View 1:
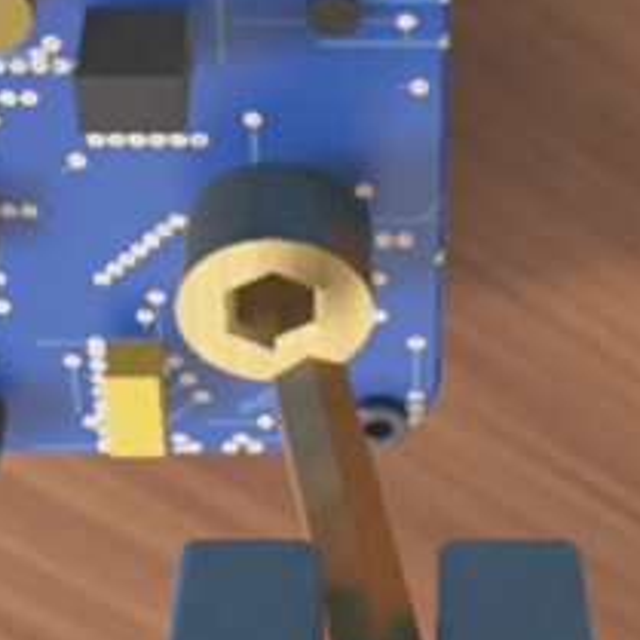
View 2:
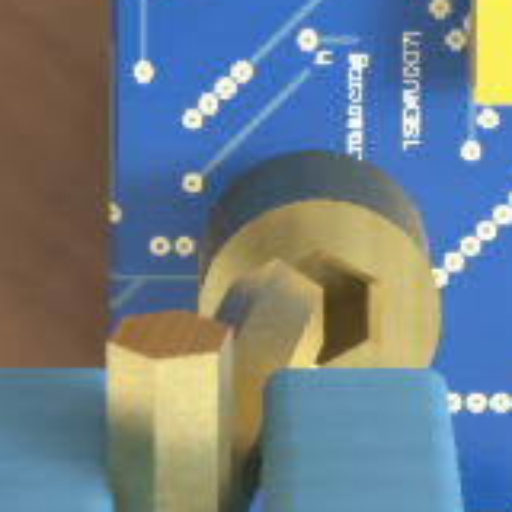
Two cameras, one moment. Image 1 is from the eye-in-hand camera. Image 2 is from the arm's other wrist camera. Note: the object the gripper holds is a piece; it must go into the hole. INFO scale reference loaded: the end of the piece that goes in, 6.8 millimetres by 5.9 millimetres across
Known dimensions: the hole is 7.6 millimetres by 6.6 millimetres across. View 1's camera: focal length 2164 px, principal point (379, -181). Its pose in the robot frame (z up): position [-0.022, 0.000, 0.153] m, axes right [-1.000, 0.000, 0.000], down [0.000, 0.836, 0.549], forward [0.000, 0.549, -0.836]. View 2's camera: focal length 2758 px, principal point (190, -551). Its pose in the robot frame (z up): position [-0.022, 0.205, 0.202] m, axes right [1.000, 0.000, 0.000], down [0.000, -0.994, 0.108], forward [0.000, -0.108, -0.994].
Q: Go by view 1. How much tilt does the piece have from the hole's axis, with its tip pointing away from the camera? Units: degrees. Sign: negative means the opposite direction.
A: -1

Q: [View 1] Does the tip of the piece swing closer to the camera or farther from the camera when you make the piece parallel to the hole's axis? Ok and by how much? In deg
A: 1° farther

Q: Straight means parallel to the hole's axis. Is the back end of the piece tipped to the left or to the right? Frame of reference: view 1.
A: right

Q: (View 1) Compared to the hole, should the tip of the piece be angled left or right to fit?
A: Right.

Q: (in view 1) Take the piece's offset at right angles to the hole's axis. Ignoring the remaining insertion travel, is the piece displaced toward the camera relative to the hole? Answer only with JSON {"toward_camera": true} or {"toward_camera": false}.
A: {"toward_camera": false}

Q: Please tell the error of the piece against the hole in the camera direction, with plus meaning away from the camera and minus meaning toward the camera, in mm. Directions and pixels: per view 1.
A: +2.5 mm
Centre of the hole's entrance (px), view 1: (274, 312)
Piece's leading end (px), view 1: (308, 380)
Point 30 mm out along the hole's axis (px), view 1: (256, 632)
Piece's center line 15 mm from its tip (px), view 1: (348, 535)
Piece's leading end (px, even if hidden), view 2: (279, 308)
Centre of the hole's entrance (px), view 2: (319, 316)
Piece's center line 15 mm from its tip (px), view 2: (230, 406)
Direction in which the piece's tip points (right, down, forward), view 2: [0.22, -0.08, 0.97]
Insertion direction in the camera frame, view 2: [0.00, -0.11, 0.99]
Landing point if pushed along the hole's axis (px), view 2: (276, 277)
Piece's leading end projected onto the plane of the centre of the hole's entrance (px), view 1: (310, 335)
